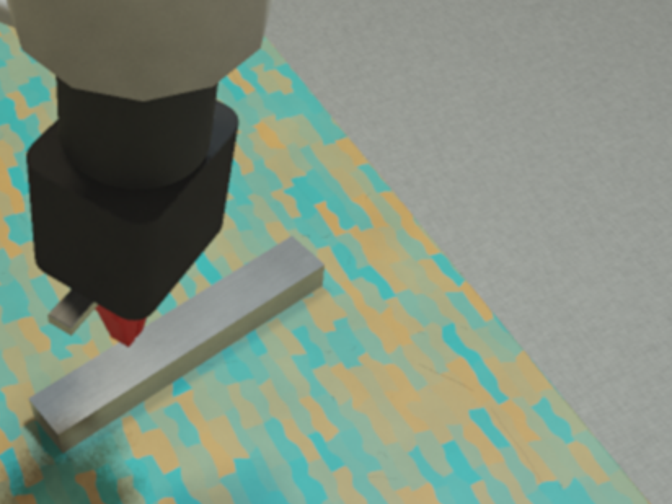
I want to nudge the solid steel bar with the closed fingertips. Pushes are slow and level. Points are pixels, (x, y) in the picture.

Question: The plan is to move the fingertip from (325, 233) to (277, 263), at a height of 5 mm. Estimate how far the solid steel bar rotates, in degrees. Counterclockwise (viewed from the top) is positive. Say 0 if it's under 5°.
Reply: 0
